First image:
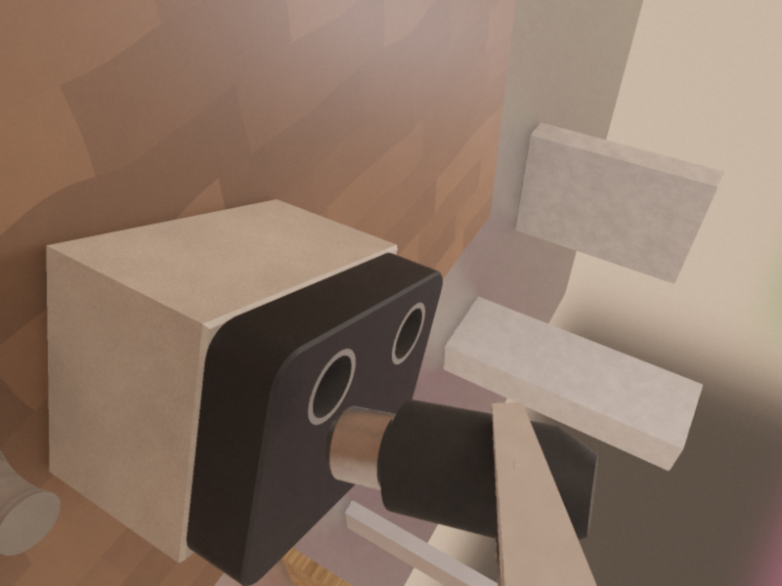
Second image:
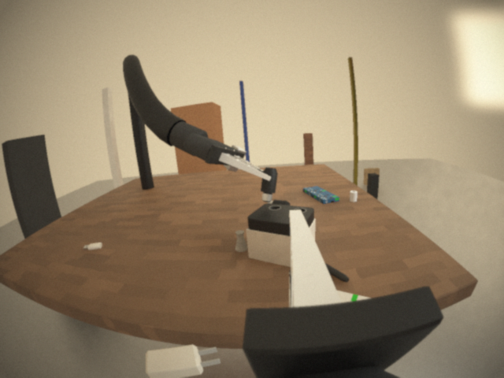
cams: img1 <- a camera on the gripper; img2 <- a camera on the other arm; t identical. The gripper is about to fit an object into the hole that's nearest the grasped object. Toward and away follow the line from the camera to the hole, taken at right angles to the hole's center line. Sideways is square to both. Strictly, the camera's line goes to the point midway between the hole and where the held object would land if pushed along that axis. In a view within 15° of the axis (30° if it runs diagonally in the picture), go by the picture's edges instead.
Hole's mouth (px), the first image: (332, 386)
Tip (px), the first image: (337, 440)
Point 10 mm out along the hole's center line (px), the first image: (371, 406)
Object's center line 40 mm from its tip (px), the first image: (540, 484)
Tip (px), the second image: (266, 201)
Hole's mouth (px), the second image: (275, 207)
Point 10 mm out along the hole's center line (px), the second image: (274, 201)
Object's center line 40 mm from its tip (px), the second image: (270, 173)
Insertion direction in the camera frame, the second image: [0.08, 0.96, 0.27]
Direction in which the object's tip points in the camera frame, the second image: [-0.12, 0.99, 0.11]
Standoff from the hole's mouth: 9.2 mm
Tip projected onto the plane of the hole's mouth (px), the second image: (267, 207)
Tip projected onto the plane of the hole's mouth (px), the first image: (300, 420)

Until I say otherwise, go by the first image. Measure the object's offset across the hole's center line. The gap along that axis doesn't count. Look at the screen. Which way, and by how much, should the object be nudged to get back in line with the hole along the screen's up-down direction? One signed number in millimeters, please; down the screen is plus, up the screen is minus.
-9.3 mm

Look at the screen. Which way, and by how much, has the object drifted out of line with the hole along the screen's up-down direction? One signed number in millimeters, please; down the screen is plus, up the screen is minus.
+9.3 mm

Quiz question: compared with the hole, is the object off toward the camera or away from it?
Toward it

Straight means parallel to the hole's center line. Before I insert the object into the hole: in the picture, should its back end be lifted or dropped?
Dropped

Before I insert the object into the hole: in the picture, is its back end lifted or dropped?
Lifted
